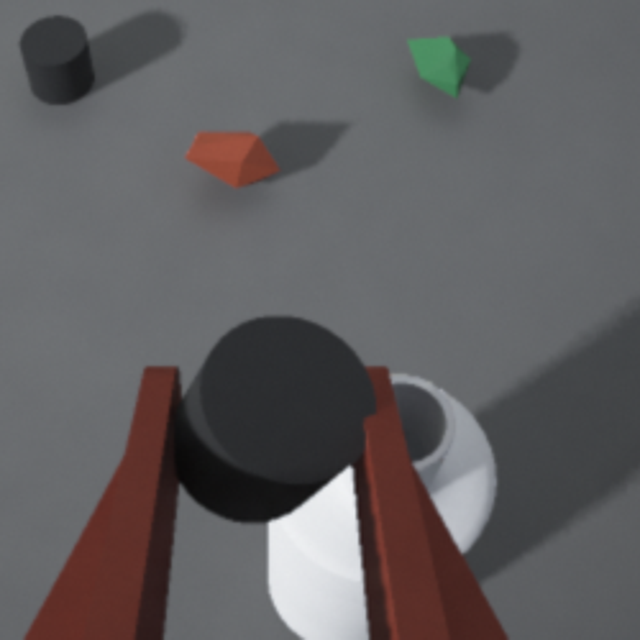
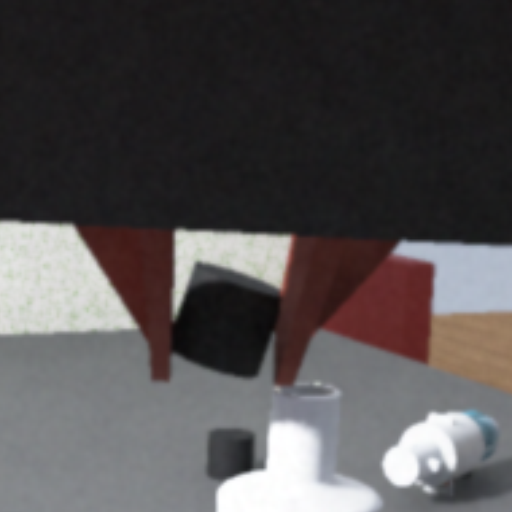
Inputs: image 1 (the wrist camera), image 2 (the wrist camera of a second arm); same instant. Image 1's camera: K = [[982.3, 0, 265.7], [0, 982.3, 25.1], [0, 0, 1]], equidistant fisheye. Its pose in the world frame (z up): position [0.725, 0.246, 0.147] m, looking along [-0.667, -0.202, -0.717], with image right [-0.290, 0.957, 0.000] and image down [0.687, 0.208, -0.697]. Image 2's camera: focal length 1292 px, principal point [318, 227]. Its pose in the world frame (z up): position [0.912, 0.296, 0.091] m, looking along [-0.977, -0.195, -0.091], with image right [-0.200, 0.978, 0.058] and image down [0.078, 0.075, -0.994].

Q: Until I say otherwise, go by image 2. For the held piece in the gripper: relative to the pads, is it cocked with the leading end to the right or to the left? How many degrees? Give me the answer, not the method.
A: 16.2° left
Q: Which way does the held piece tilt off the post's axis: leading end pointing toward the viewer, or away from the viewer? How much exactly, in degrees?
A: 0.4° toward
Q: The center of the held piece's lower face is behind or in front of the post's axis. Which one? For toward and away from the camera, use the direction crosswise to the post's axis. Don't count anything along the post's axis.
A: In front
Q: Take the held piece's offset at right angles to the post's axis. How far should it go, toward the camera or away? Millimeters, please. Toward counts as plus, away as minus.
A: -6.0 mm
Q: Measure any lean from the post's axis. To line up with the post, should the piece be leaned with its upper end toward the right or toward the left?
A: Its upper end should be leaned toward the left.
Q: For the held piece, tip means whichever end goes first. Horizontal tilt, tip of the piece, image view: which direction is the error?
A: Left
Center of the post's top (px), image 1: [402, 422]
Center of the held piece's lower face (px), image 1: [246, 448]
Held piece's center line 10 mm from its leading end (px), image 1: [273, 417]
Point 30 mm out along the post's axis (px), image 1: [441, 303]
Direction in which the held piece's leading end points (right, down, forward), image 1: [-0.28, 0.66, 0.70]
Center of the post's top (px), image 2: [306, 390]
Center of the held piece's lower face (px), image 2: [212, 360]
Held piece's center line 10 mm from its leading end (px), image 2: [230, 308]
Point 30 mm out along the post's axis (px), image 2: [316, 229]
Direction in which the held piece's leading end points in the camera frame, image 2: [-0.33, 0.94, 0.07]
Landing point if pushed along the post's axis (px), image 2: [210, 392]
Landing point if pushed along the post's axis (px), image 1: [247, 464]
